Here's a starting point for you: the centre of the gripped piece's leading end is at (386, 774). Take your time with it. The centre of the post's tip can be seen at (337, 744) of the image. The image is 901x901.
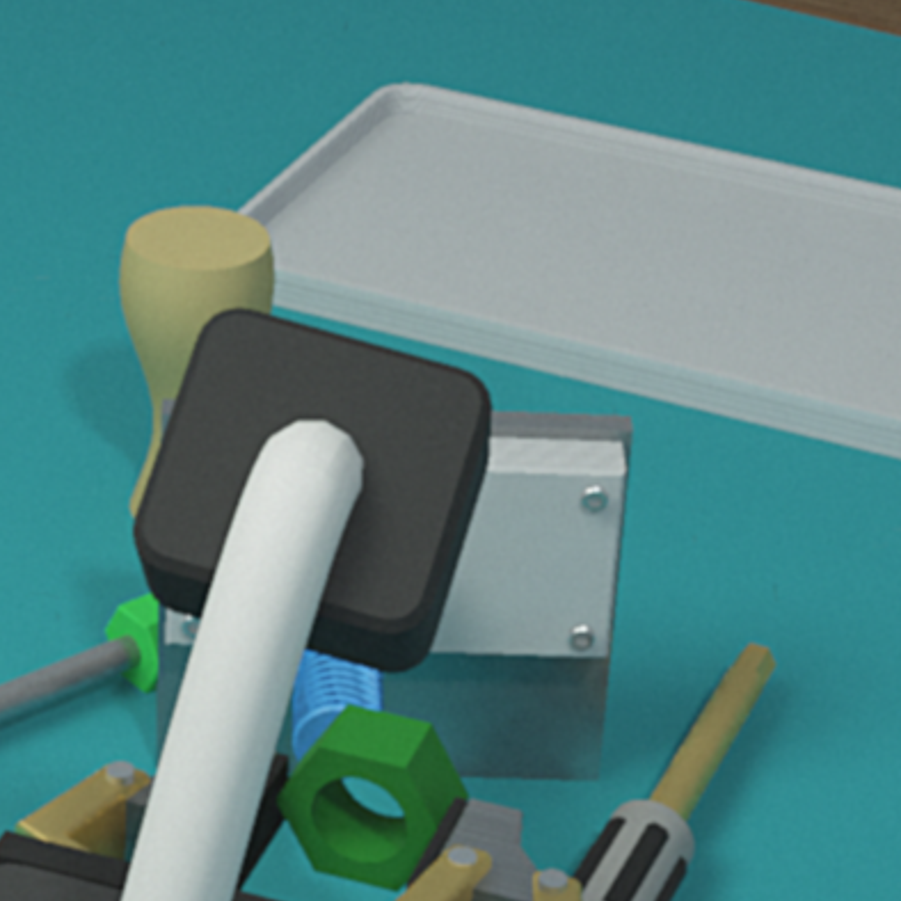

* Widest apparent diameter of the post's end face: 84 px
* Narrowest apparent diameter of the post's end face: 69 px
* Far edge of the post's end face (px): (338, 778)
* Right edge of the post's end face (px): (380, 744)
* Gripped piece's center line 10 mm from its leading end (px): (366, 808)
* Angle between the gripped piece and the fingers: 0°
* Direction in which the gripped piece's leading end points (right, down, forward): [0.31, -0.47, 0.83]
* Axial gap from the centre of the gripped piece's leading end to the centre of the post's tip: 12.3 mm
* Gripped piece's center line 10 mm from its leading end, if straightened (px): (387, 810)
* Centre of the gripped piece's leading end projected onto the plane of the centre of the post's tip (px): (385, 732)
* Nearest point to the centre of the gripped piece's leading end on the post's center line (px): (337, 787)
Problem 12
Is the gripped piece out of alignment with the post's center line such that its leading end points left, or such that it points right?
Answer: Right
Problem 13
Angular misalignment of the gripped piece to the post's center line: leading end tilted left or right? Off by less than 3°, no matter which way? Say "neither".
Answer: Right
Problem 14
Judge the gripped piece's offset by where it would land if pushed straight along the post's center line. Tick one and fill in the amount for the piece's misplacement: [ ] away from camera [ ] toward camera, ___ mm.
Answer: Toward camera, 2.5 mm
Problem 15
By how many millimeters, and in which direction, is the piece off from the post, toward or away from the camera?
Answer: 2.5 mm toward the camera
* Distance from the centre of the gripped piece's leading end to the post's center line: 8.6 mm
